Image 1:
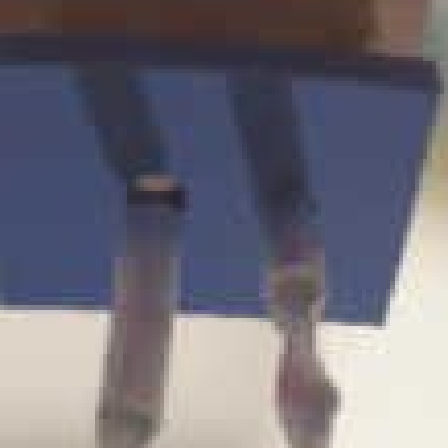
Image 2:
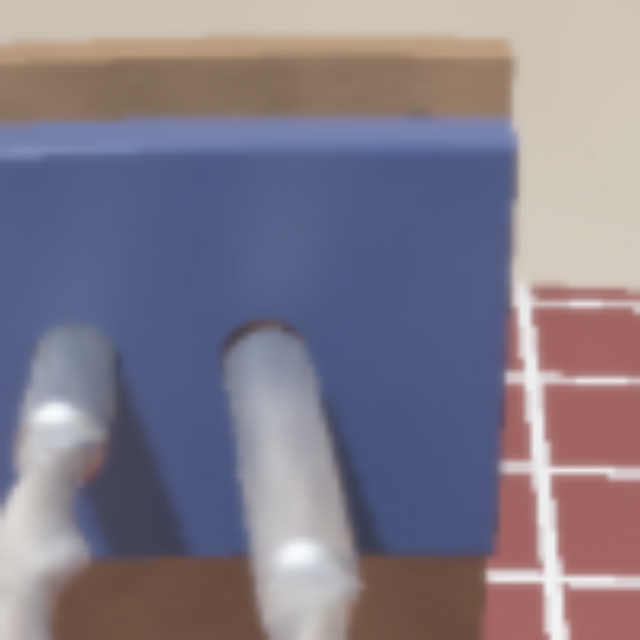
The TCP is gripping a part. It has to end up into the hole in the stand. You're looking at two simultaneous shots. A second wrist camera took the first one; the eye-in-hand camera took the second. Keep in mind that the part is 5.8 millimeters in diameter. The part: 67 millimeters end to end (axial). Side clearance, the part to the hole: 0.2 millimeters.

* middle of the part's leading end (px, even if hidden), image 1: (153, 219)
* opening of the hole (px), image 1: (156, 200)
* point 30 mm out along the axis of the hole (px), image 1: (158, 407)
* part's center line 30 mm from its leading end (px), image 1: (128, 428)
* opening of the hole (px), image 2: (264, 360)
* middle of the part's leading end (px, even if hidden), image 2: (268, 364)
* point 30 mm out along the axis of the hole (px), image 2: (265, 579)
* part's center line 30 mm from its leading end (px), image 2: (310, 594)
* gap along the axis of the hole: 2 mm
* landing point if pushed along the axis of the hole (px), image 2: (268, 350)
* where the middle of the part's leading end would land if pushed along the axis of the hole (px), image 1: (153, 206)

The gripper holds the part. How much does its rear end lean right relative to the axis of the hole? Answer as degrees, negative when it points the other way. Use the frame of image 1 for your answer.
-4

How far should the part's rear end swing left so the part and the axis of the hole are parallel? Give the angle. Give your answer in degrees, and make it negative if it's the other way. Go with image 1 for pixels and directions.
-4

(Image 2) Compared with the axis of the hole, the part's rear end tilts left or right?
right
